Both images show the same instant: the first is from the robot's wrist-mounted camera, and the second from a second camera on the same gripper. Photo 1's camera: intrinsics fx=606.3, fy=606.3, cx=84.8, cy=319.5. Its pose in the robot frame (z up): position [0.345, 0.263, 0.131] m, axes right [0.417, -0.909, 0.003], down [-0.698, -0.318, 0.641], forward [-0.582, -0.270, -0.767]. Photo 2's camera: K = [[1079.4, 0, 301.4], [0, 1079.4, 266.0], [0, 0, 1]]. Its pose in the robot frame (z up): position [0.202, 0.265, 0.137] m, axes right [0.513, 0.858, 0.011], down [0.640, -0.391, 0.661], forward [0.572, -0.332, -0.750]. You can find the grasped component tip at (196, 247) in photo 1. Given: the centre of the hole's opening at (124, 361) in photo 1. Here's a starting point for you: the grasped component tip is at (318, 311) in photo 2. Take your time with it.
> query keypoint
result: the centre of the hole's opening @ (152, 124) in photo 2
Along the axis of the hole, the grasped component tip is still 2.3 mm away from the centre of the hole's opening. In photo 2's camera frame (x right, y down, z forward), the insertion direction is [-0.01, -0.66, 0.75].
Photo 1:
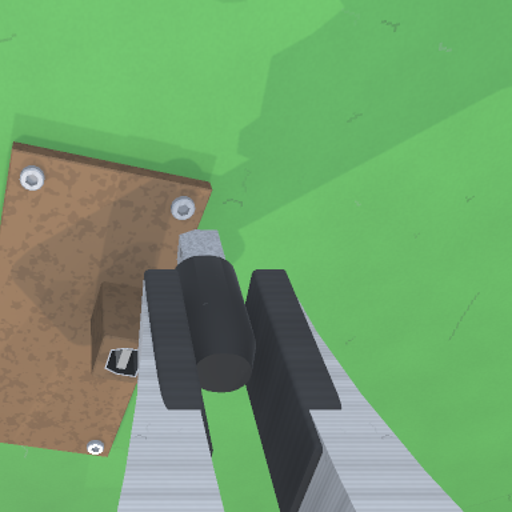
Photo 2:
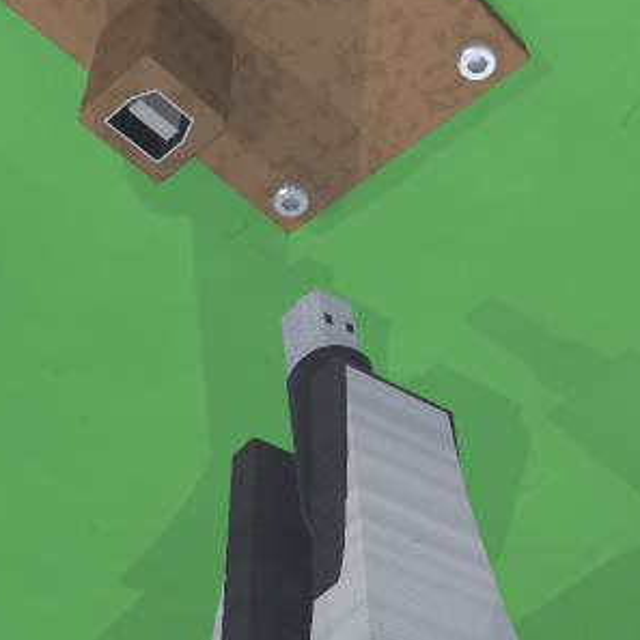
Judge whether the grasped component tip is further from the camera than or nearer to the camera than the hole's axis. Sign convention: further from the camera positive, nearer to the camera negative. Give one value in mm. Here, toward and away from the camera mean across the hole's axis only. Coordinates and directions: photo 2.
28.2
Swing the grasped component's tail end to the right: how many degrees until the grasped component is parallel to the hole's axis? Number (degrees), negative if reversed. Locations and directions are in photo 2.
-5
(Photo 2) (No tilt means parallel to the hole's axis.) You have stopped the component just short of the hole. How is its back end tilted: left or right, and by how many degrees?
Right, 5°
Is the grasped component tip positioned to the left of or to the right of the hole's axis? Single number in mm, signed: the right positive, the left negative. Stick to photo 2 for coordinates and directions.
22.8
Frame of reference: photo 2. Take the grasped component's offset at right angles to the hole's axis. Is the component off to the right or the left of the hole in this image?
The right
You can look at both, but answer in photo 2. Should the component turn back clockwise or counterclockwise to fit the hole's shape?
clockwise
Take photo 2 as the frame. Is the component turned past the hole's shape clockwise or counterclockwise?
counterclockwise
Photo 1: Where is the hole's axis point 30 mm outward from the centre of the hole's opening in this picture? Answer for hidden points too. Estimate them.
(132, 465)
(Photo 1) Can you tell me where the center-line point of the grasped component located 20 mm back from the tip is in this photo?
(207, 303)
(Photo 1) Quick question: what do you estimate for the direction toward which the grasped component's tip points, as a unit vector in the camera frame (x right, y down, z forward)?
[0.05, -0.58, 0.81]
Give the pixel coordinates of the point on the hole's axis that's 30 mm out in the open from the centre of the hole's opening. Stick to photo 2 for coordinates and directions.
(125, 289)
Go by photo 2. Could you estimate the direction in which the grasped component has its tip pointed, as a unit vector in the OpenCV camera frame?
[-0.10, -0.66, 0.75]
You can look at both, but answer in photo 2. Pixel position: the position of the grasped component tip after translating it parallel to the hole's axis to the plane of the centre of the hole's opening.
(318, 300)
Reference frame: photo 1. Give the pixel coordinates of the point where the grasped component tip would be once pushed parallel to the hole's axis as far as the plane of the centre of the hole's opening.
(194, 240)
